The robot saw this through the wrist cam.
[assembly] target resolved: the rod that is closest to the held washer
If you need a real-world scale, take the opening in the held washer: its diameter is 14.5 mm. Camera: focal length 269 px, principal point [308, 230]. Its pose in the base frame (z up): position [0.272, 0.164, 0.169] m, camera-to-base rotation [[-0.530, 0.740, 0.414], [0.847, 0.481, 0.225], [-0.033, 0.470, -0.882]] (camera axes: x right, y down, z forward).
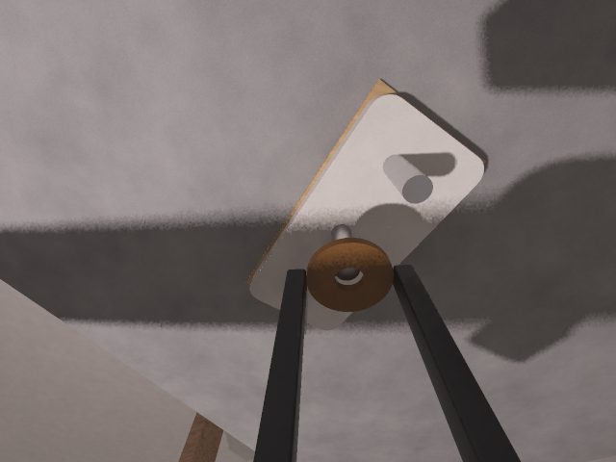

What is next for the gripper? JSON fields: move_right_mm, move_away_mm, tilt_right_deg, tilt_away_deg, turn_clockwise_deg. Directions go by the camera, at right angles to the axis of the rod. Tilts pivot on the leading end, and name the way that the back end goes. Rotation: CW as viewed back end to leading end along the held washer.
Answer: {"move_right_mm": -0.4, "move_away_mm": -0.1, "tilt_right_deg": 0, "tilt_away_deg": 0, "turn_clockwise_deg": 0}

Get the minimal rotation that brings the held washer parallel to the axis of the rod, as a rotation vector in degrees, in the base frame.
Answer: [0, 0, 0]

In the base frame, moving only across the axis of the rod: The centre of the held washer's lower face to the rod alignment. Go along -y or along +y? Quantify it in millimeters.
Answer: 0 mm

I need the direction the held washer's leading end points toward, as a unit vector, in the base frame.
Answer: [0.00, -0.01, -1.00]

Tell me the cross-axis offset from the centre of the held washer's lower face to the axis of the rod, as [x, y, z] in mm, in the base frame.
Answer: [0.2, -0.3, 0.0]

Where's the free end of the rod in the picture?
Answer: [347, 270]

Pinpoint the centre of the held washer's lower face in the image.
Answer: [348, 273]

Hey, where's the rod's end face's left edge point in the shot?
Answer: [334, 272]

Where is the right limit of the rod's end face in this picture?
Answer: [359, 268]

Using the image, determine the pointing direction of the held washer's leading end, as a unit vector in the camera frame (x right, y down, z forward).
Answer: [0.03, -0.47, 0.88]

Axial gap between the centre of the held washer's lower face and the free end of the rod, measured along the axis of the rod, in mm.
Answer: 3 mm

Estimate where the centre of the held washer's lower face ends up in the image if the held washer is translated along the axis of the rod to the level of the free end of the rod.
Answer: [348, 270]
